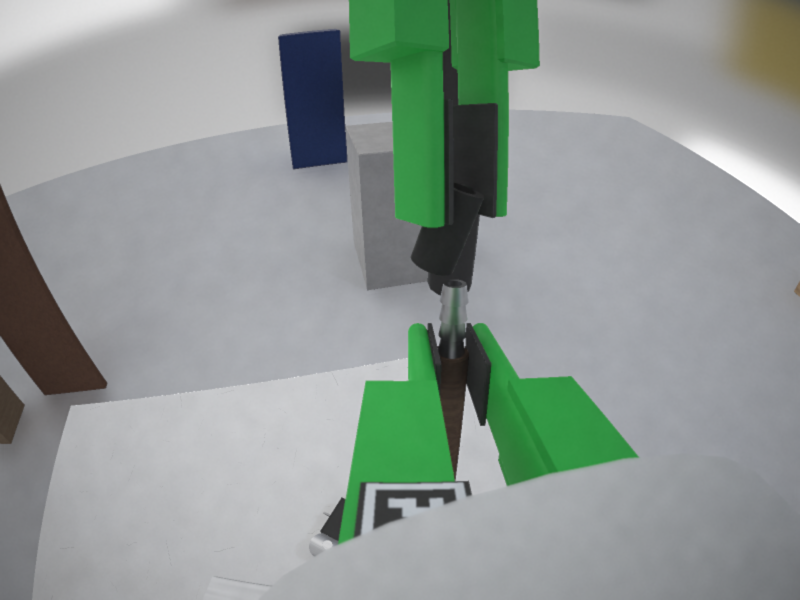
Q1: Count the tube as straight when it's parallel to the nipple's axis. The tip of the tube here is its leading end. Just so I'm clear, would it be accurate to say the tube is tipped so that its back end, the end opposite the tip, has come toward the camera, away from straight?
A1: Yes
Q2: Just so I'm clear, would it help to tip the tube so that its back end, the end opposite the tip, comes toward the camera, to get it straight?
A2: No
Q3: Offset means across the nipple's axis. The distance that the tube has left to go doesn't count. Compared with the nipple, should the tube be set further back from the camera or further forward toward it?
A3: Further forward
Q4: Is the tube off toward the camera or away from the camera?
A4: away from the camera
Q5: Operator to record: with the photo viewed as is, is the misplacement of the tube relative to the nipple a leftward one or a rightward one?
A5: Leftward
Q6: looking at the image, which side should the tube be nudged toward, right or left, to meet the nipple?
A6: right
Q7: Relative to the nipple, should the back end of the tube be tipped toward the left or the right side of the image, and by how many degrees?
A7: Toward the left side, 19 degrees
